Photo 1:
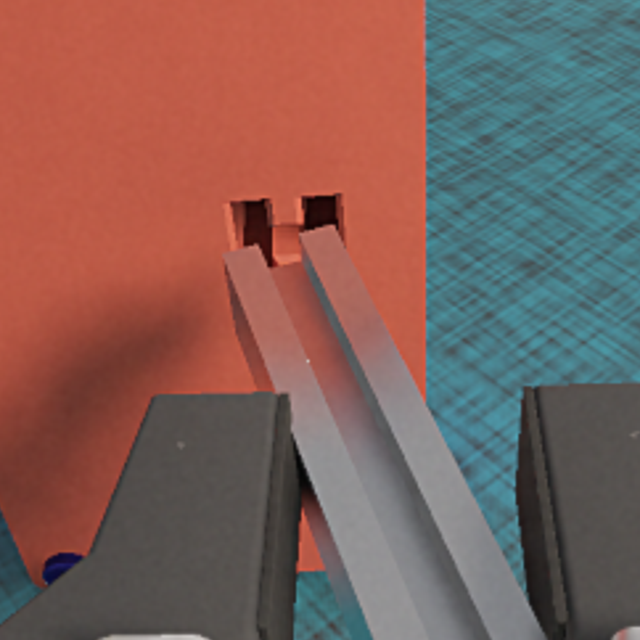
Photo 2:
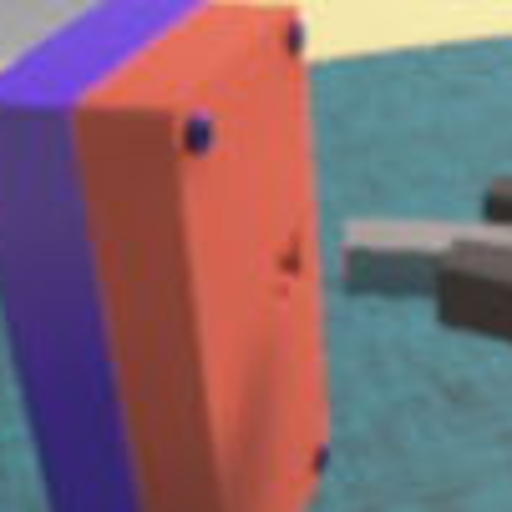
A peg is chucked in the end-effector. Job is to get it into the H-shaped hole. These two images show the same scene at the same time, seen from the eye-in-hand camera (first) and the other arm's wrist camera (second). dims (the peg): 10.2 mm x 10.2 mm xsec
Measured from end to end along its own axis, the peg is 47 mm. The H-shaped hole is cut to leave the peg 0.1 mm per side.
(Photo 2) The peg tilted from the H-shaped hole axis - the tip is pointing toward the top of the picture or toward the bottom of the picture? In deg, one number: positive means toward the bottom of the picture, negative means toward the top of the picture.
5
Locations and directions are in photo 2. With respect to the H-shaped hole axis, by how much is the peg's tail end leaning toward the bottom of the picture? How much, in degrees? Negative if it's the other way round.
-5
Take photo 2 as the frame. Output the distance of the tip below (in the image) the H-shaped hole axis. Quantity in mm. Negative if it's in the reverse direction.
-4
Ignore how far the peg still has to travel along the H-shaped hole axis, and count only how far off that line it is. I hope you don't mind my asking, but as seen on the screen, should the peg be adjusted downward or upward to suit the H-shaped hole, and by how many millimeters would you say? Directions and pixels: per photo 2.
Downward, 4 mm
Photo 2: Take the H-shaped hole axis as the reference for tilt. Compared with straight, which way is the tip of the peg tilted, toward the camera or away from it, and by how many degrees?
Toward the camera, 16°
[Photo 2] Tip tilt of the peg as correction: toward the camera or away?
As correction, the tip should be tilted 16° away from the camera.
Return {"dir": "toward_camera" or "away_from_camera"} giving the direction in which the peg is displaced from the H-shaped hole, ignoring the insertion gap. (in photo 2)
{"dir": "toward_camera"}
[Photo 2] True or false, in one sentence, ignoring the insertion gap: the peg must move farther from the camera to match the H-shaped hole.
True, it must move farther from the camera.
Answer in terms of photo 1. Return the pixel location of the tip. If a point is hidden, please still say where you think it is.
[282, 278]
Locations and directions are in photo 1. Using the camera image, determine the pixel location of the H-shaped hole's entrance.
[287, 243]
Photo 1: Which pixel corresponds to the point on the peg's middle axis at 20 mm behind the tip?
[355, 444]
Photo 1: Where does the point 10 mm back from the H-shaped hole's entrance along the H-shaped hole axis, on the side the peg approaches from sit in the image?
[289, 310]
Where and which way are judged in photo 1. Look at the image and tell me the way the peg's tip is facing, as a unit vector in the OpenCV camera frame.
[-0.34, -0.67, 0.66]
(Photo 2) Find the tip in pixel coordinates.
[342, 256]
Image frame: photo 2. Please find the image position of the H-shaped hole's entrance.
[290, 269]
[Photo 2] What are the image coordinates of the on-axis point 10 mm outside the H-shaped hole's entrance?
[342, 275]
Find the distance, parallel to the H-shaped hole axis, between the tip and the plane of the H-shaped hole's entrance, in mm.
10 mm
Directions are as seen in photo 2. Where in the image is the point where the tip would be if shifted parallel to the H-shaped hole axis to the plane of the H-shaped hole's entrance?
[288, 249]
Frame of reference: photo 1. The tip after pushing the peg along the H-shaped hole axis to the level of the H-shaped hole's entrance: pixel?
[281, 209]
